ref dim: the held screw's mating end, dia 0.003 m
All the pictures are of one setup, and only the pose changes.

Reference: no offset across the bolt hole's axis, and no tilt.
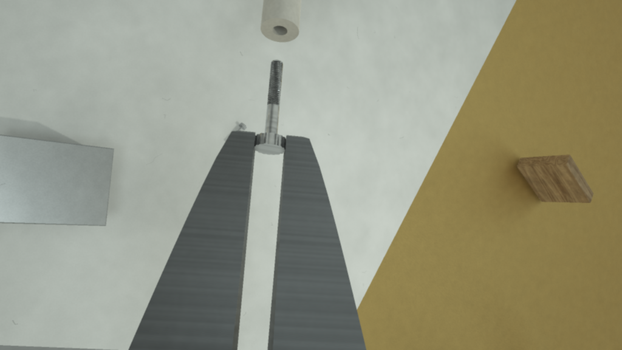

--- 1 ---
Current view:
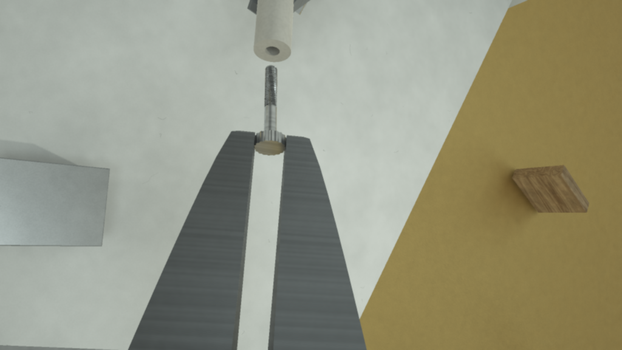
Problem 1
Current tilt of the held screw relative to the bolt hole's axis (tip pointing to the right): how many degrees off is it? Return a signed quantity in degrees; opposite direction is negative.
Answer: -2
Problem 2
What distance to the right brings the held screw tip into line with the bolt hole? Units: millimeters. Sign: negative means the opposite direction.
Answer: 0.0

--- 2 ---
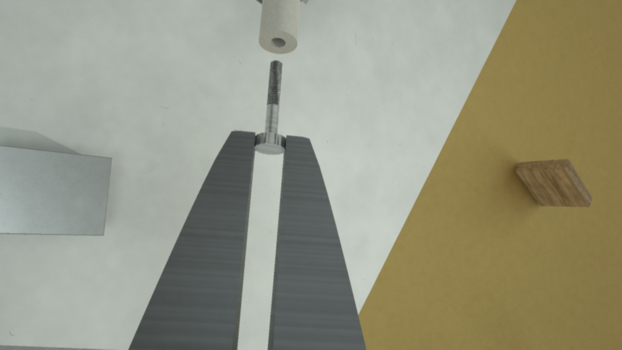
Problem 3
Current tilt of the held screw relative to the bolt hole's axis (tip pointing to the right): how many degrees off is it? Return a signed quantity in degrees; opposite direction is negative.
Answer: 0
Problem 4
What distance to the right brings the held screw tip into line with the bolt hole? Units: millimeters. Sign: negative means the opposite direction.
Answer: 0.0

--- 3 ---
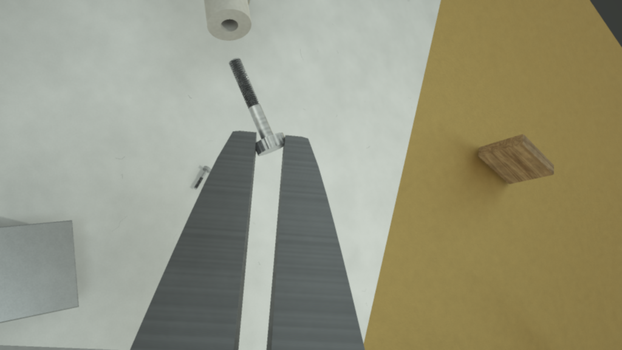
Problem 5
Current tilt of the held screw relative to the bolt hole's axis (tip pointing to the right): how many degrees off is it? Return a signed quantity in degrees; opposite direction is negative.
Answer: -15

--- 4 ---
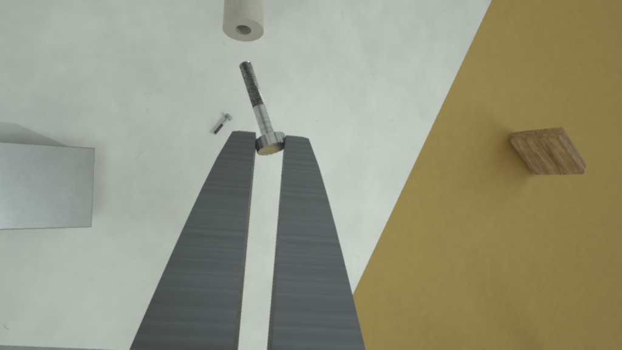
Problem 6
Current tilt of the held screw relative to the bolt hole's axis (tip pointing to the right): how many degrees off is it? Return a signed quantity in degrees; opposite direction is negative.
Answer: -19
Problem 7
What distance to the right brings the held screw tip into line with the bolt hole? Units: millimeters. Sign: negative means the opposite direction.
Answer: -0.8

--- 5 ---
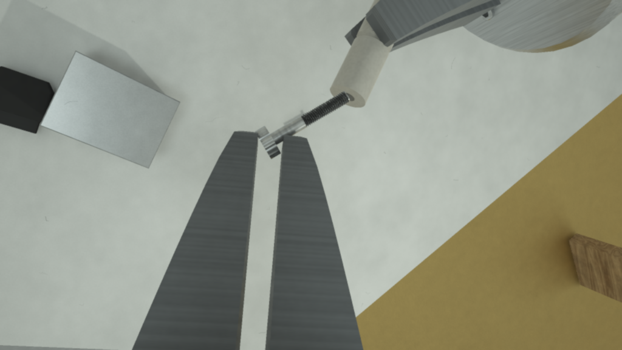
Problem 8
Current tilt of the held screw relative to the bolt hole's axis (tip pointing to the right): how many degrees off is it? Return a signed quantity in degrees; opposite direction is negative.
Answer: 33

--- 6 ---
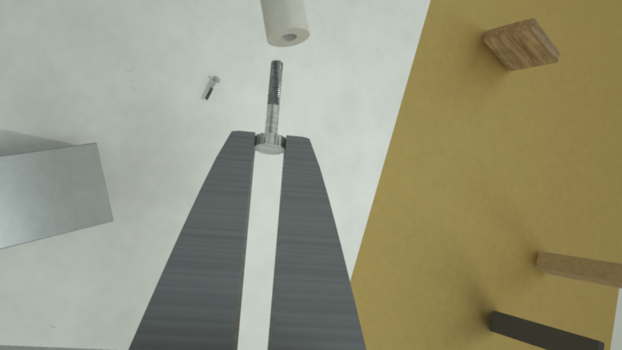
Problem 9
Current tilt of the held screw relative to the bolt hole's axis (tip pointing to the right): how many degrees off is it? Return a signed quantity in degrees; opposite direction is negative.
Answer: 13
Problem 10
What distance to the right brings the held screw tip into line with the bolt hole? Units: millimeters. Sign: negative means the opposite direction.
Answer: 3.5
